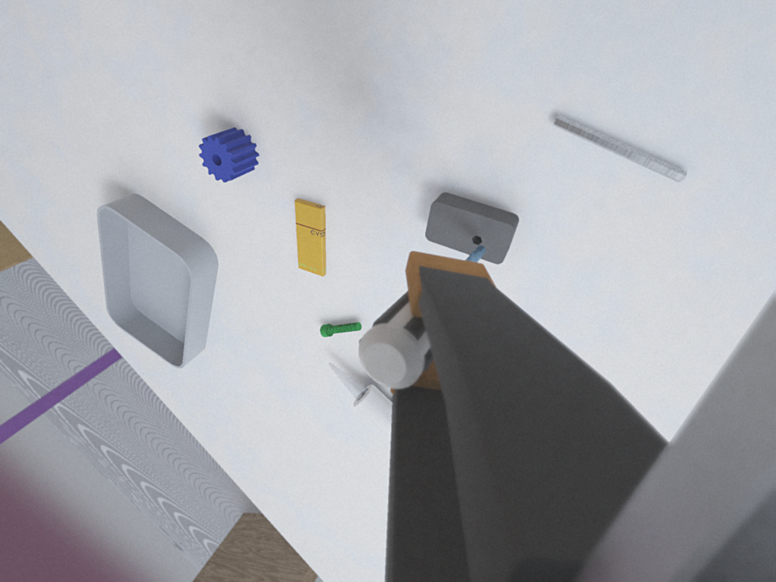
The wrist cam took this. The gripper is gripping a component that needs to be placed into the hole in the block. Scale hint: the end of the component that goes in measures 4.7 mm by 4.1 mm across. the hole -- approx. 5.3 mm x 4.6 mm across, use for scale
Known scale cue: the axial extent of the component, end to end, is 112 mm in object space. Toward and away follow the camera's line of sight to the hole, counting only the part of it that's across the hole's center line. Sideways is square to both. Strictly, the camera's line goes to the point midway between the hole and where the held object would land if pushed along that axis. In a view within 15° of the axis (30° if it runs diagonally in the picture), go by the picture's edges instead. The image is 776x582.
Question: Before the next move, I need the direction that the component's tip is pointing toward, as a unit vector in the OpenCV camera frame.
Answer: [0.40, -0.34, 0.85]

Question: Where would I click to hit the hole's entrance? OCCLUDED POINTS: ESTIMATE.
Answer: (477, 240)

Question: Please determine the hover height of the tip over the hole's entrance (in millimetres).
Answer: 8.0 mm

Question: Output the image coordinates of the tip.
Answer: (481, 249)

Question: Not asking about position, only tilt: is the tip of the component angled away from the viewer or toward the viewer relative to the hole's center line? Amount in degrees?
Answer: away, 11 deg

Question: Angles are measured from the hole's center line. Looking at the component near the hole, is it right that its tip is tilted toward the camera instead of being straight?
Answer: No

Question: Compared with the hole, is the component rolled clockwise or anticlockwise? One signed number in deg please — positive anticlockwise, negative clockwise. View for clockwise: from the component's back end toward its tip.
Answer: 1

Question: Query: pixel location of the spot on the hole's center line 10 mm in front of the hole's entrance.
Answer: (471, 249)

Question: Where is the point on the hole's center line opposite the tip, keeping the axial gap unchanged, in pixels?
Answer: (472, 247)

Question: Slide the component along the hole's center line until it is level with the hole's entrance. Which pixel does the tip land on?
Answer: (485, 242)
